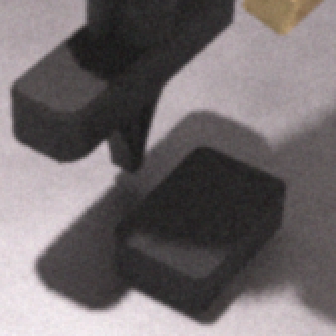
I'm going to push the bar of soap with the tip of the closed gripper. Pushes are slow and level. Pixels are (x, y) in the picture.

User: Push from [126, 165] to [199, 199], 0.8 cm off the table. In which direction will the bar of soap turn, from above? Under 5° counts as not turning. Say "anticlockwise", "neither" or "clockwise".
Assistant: clockwise
